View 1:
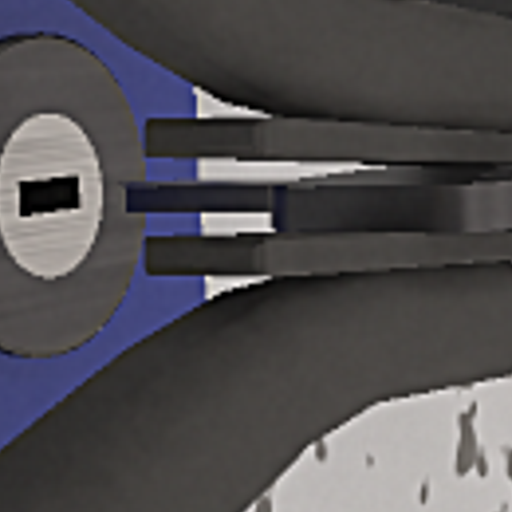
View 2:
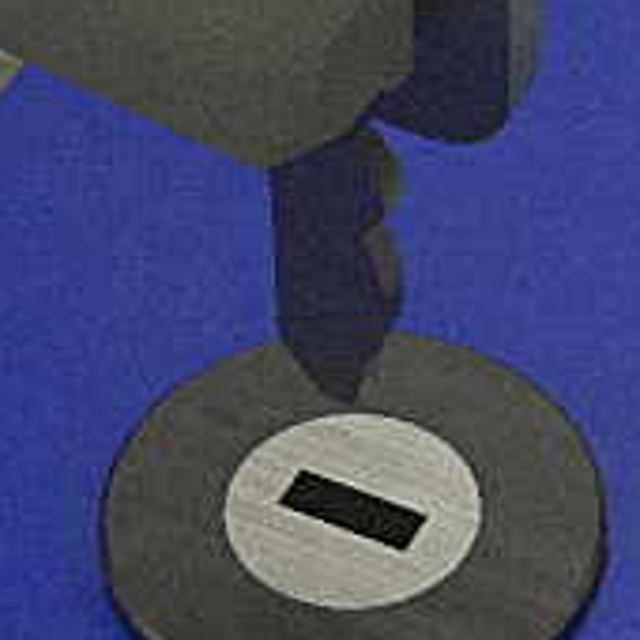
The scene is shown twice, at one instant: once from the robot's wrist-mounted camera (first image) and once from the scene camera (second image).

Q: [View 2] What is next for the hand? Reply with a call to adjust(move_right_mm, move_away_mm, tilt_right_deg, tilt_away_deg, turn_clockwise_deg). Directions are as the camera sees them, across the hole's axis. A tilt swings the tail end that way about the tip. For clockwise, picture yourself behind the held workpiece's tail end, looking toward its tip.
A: adjust(0.0, 0.0, 0, 0, 0)
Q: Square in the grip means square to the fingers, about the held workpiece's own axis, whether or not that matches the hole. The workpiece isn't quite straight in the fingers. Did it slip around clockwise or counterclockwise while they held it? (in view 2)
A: It slipped around counterclockwise, 5 degrees.
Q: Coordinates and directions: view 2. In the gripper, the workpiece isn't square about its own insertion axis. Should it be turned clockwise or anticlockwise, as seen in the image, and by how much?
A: clockwise, 5°
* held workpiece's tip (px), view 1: (124, 195)
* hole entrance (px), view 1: (49, 195)
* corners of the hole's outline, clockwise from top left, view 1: (18, 182), (78, 174), (80, 208), (20, 217)
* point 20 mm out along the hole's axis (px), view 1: (235, 195)
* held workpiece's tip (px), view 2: (347, 387)
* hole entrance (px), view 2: (352, 510)
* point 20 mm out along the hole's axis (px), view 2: (340, 216)
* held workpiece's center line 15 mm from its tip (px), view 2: (338, 159)
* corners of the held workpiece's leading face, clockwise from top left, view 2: (339, 368), (374, 381), (356, 407), (321, 394)
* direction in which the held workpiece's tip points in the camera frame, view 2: [0.01, 0.63, 0.77]
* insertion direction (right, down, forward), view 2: [0.01, 0.63, 0.77]
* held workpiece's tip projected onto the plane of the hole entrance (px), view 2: (352, 510)
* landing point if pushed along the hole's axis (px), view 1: (49, 195)
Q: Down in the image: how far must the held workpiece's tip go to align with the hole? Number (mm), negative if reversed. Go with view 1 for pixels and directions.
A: 0.0
